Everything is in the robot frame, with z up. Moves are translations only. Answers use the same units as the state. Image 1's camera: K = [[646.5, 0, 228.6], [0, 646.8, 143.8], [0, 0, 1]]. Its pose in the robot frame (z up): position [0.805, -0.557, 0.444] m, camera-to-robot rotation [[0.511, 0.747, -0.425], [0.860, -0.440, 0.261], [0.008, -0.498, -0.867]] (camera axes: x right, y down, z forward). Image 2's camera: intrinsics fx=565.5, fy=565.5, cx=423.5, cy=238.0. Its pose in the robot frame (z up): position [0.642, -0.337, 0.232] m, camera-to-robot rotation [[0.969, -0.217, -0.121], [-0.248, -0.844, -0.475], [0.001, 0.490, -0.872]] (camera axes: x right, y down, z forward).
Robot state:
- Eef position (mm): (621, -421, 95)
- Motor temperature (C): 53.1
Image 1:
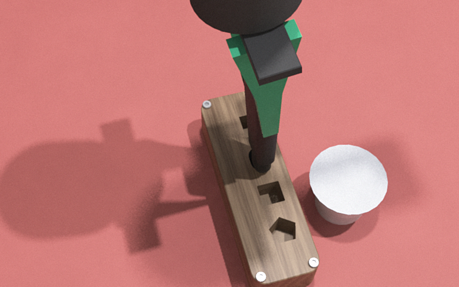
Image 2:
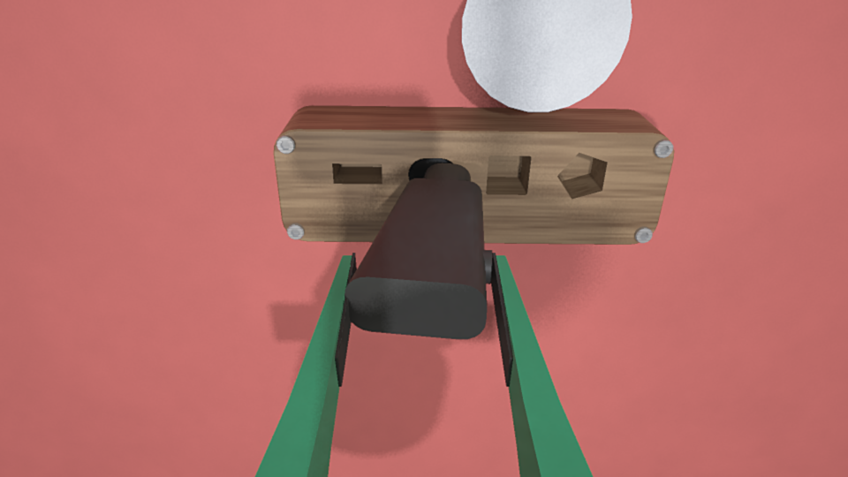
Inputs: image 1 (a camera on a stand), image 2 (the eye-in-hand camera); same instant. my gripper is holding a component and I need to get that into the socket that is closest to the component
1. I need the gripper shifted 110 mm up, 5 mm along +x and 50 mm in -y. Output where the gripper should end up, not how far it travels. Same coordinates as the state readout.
(626, -471, 205)
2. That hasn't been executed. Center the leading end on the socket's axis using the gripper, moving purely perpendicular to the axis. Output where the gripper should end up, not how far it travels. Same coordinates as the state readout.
(615, -419, 95)
